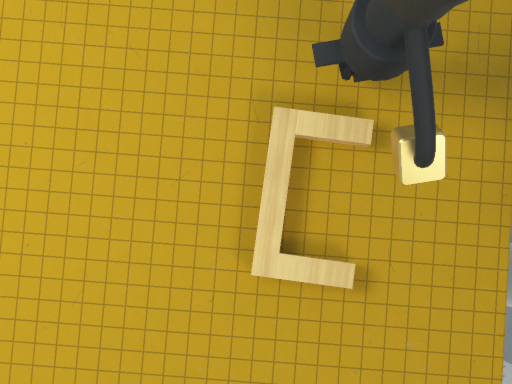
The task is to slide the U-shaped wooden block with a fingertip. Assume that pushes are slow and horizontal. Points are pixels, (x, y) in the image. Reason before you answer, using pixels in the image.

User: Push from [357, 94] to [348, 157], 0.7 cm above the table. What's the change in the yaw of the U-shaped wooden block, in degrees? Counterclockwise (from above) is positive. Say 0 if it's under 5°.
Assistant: Center of mass: [298, 195]
Looking along the push, its line passes 4.1 cm left of the center of mass.
Pushing on the left turns it clockwise.
Answer: -12
